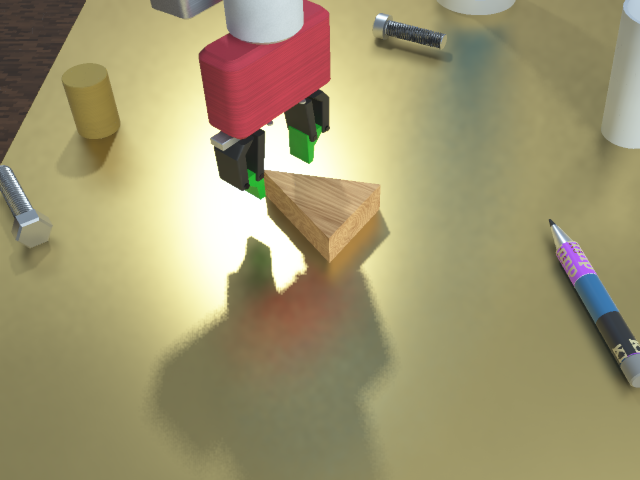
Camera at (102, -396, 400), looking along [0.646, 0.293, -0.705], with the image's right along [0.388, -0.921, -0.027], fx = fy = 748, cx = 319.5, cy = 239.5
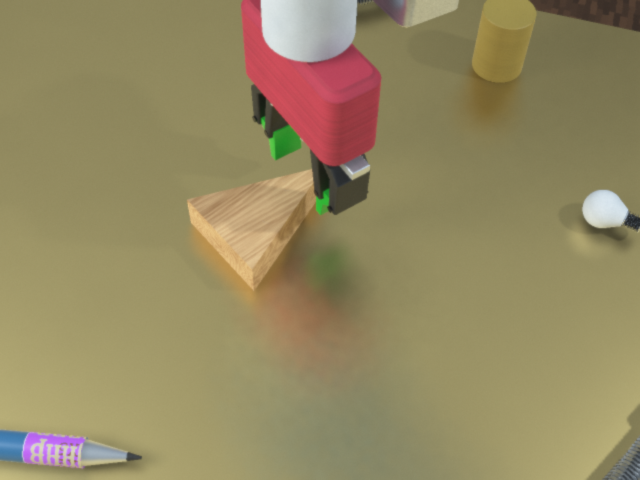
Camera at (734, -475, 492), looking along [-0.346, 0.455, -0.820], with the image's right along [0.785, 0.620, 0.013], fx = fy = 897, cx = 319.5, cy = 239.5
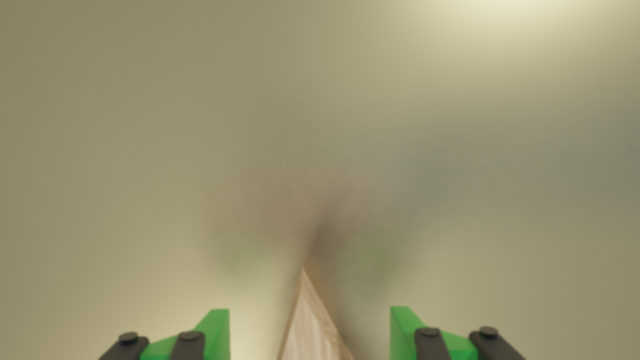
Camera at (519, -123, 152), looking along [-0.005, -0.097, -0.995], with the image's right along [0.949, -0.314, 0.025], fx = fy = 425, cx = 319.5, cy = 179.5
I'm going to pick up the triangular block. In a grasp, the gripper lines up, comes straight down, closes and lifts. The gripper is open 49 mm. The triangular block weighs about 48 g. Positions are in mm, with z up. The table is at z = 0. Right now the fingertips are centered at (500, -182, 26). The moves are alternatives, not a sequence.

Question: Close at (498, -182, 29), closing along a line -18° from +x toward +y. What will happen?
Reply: The fingers miss it, and close on air.

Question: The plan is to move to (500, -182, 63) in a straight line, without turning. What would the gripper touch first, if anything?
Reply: Nothing

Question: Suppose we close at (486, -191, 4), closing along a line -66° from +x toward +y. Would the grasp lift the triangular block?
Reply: No

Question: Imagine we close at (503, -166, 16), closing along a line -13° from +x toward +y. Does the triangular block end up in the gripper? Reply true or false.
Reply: true

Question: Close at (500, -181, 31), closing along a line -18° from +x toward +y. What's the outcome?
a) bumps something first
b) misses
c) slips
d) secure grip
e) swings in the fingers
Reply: b

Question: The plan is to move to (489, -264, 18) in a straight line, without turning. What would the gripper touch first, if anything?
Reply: The triangular block

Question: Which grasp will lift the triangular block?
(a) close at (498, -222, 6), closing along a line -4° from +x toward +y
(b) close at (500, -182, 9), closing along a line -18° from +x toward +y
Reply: (b)

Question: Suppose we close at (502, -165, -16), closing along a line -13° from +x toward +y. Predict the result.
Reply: A finger hits the table on the way in.

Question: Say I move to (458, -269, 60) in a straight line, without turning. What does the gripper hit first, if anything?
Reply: Nothing
